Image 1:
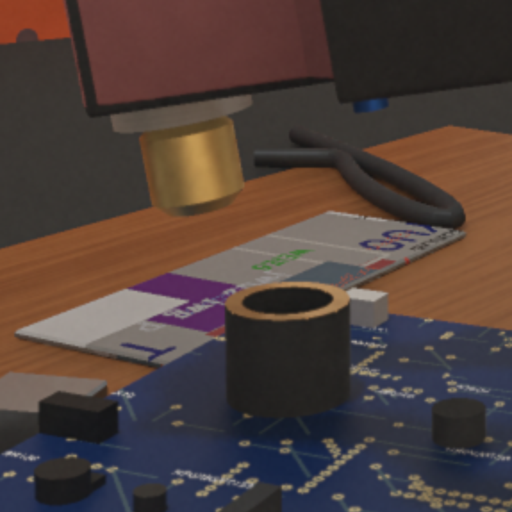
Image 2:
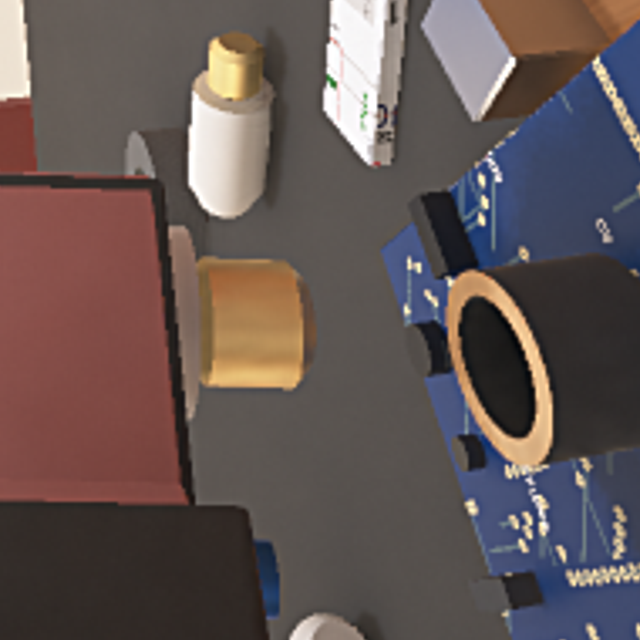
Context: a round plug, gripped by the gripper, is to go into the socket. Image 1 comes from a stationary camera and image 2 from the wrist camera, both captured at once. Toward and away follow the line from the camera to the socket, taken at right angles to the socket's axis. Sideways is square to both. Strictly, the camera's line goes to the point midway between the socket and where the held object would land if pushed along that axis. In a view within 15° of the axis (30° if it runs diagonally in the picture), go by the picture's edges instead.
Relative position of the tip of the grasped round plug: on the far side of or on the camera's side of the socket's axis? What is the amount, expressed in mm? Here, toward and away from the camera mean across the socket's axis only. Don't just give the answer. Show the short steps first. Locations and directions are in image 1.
Image 1: leading end at x=201, y=208, socket at x=287, y=300
Image 2: leading end at x=304, y=323, socket at x=495, y=365
Let g be the gap along the axis, d the offset away from image 1's camera, and s the offset to the right in image 1
s ≈ -12.6 mm
In image 1 it looks 14.0 mm out along the axis: 0.95 g + 0.3 d + 0.01 s = 14.0
In image 2 it looks -7.4 mm across the axis (down is positive): -0.64 d + 0.77 s = -7.4
Solving: g = 16.0 mm, d = -3.6 mm
Answer: camera's side, 3.6 mm
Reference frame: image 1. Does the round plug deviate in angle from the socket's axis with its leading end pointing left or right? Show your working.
Leading end at x=201, y=208
10 mm back along its center line: x=188, y=142
If it were straight, that would be at x=199, y=141
The difference has a component of 11.5 px left
At about 6.98 px/mm, that's 11.5 / 6.98 = 1.6 mm
Its tail end leans asin(1.6 / 10) = 9° that way, so its leading end points right
Answer: right
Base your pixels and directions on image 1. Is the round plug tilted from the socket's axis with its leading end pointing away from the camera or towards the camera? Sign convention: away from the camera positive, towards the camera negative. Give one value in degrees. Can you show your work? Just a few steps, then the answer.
If it were straight, the round plug would be seen about 76° from end-on
It's seen about 79° from end-on
Its tail end leans 79 - 76 = 3° away from the camera, so its leading end points towards the camera
Answer: -3
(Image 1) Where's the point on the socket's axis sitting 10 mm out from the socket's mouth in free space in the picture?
x=287, y=236
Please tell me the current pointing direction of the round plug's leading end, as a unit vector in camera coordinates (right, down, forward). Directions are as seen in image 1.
[0.16, 0.98, 0.10]
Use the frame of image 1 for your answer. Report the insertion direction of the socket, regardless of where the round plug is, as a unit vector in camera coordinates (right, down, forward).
[-0.01, 0.99, 0.12]
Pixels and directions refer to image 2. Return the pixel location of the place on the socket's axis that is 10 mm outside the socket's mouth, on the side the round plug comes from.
x=409, y=379
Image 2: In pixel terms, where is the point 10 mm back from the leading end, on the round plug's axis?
x=219, y=321
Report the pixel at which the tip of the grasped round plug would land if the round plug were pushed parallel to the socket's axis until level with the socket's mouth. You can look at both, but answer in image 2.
x=430, y=304
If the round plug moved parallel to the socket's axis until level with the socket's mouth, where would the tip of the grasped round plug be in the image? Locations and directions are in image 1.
x=202, y=312
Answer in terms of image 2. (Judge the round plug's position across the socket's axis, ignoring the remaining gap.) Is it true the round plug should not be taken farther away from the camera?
Yes
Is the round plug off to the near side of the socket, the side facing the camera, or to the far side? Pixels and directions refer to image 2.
far
